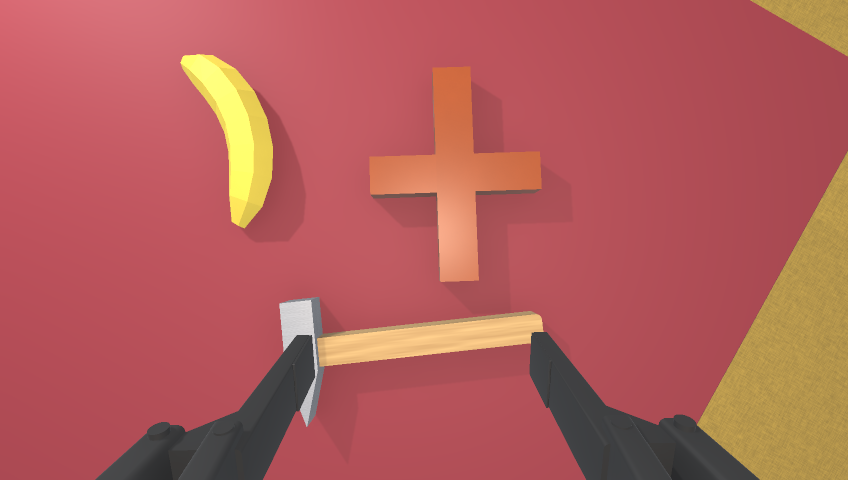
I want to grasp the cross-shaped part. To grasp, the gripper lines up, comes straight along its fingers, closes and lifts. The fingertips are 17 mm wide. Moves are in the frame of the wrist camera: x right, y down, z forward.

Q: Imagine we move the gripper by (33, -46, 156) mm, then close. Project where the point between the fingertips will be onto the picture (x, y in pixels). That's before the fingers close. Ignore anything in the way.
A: (465, 236)

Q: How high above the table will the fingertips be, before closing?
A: 12 mm

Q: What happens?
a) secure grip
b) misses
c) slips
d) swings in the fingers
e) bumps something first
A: a

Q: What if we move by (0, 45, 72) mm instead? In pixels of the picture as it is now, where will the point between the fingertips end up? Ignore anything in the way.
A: (422, 397)

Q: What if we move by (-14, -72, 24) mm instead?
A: (389, 173)

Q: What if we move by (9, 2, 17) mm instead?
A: (443, 348)

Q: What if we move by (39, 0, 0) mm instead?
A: (525, 354)

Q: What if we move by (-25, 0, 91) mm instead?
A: (382, 310)

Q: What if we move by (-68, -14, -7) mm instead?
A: (230, 321)

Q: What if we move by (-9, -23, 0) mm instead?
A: (397, 293)

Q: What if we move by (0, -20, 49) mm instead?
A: (422, 286)
